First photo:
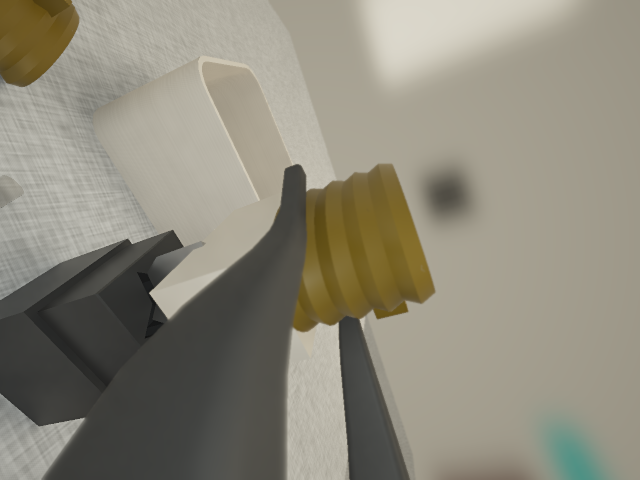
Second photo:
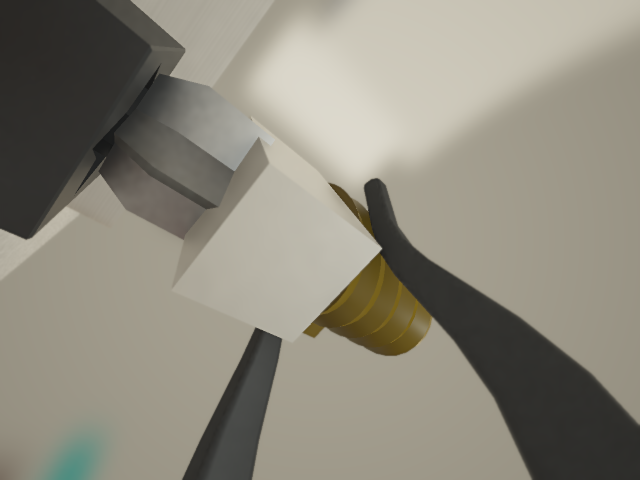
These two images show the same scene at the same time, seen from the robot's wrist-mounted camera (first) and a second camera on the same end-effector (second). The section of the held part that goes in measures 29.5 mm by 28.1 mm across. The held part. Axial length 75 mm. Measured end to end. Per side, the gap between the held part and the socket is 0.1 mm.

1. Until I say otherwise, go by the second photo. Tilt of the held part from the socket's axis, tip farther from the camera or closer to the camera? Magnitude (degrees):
1° farther
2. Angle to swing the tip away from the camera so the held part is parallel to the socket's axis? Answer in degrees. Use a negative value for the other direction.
-1
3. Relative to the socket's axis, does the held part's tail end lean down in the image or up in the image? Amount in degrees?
1° up
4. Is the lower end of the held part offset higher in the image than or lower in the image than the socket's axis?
Higher
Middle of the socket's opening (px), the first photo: (174, 301)
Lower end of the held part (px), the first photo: (174, 295)
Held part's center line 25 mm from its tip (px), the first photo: (242, 273)
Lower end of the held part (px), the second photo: (132, 121)
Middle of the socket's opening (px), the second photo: (122, 127)
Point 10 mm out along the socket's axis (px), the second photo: (172, 160)
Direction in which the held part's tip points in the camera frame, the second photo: [-0.72, -0.49, -0.49]
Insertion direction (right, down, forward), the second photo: [-0.70, -0.50, -0.50]
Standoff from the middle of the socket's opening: 0.6 mm
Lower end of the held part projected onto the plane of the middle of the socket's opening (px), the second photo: (129, 119)
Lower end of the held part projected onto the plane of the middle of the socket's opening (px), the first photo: (172, 295)
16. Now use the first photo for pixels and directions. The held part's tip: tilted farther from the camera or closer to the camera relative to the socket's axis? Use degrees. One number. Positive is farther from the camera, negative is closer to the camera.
+1
